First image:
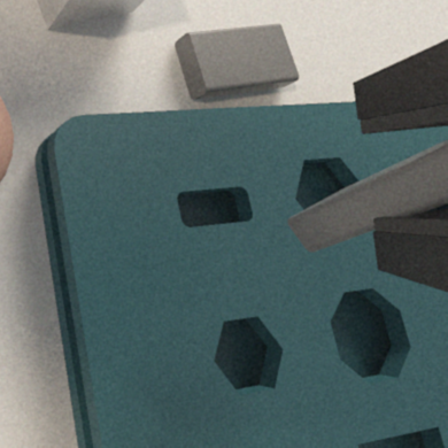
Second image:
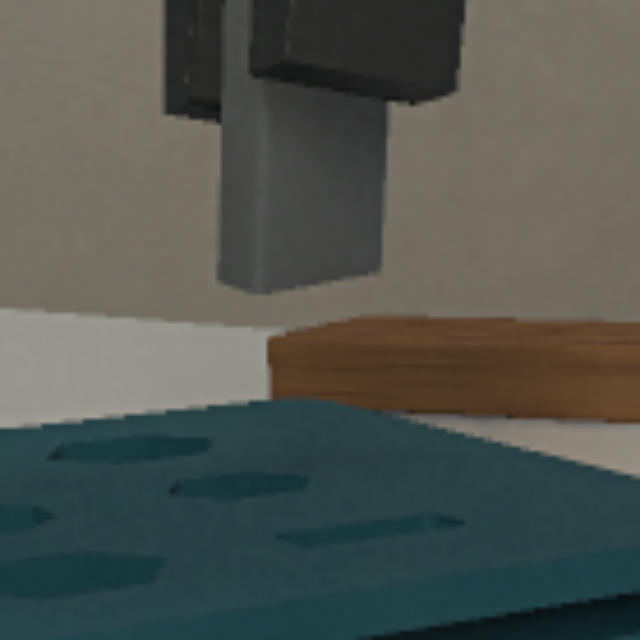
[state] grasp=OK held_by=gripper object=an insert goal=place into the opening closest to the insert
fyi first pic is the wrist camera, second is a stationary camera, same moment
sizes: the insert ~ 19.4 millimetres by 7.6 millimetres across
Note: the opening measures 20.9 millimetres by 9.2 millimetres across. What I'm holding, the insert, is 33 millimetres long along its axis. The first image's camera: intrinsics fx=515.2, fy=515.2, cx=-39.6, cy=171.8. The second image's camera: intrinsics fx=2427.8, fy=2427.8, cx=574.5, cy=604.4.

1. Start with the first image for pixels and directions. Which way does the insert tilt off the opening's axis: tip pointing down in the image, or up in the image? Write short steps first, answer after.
Tip at (330, 219)
20 mm back along its center line: (424, 178)
If it were straight, that would be at (435, 200)
The difference has a component of 24.1 px up in the image
At about 6.24 px/mm, that's 24.1 / 6.24 = 3.9 mm
Its back end leans asin(3.9 / 20) = 11° that way, so its tip points down in the image
So: down

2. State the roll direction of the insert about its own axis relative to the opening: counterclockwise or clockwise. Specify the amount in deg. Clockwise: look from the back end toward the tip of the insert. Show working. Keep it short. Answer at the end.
Across its tip, its midline runs from (317, 202) to (342, 235)
Matched to the opening, that would run from (322, 201) to (338, 237)
So it's rolled about 18° counterclockwise
So: 18° counterclockwise

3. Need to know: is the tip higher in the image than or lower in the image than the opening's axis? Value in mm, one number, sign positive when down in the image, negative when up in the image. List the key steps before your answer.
Tip at (330, 219), opening at (215, 206)
Gap along the axis ≈ 28.2 mm
Pushed straight in, it lands at (233, 235)
Its miss has a component of 32.4 px down in the image
Scale that way ≈ 4.01 px/mm
Offset = 32.4 / 4.01 = 8.1 mm
So: 8.1

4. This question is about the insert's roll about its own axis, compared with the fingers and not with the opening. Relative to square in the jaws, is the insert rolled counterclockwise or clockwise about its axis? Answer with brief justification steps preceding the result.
Across its tip, its midline runs from (317, 202) to (342, 235)
Square in the fingers, that would run from (321, 201) to (338, 237)
So it's rolled about 17° counterclockwise
So: counterclockwise

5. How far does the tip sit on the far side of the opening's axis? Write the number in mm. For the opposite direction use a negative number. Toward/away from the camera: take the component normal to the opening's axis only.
2.6

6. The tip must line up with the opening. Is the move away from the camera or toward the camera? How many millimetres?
2.6 mm toward

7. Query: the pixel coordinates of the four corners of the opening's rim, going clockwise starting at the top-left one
(175, 192), (246, 185), (254, 220), (183, 228)

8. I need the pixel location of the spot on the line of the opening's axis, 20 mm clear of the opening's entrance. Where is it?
(275, 190)

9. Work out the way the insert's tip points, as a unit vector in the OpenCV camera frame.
[-0.15, 0.42, 0.90]

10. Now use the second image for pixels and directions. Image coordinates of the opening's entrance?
(371, 529)

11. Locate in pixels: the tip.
(300, 275)

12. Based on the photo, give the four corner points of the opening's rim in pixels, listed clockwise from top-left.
(268, 535), (434, 512), (472, 523), (304, 548)

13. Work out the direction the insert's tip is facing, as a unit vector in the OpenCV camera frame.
[-0.08, 0.92, 0.38]

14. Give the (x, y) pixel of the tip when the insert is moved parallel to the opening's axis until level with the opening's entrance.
(314, 523)

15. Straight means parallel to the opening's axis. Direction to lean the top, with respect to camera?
Away from the camera.

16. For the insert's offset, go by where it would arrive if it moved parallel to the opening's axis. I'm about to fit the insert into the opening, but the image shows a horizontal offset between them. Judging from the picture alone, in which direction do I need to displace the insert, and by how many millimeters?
Right, 6.4 mm.

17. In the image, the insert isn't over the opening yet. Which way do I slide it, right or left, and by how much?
Right, 6.4 mm
